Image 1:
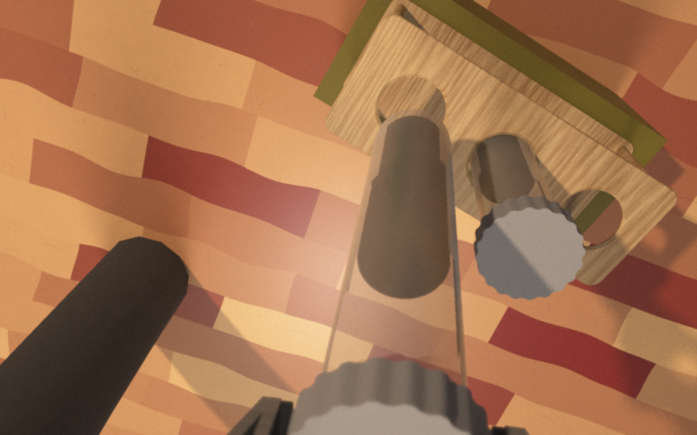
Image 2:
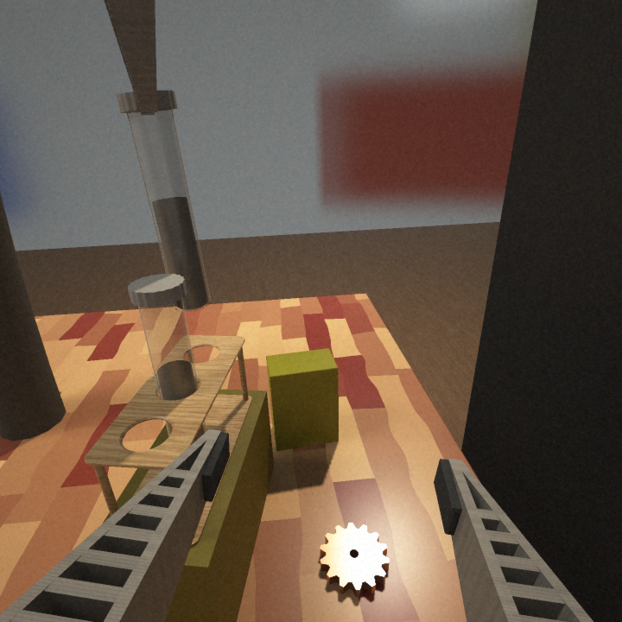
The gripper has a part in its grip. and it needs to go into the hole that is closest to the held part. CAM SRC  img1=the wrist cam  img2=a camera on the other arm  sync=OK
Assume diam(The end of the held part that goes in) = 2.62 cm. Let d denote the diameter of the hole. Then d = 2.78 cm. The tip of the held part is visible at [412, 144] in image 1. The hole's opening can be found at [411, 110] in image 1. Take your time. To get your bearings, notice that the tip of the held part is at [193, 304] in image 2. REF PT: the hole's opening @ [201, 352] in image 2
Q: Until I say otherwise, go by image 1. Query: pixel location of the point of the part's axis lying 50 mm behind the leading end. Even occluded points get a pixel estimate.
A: [407, 211]

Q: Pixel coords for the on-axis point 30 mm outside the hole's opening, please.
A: [409, 133]

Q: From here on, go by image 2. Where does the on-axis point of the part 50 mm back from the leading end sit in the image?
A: [178, 238]

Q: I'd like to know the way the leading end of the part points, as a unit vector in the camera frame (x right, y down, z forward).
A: [0.08, 0.90, 0.44]

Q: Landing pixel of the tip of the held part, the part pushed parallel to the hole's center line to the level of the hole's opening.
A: [201, 353]

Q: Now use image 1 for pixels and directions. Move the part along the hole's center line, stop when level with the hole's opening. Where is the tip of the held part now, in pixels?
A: [415, 111]

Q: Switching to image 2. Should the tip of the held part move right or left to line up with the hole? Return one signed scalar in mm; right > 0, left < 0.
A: -0.1

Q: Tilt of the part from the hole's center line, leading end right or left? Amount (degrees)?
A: Right, 3°

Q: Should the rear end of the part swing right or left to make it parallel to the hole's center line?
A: Right

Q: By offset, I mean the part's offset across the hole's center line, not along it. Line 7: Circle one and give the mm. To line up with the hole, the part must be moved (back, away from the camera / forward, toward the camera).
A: Back, away from the camera, 1.3 mm

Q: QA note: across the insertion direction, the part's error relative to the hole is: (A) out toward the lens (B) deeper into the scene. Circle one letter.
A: A
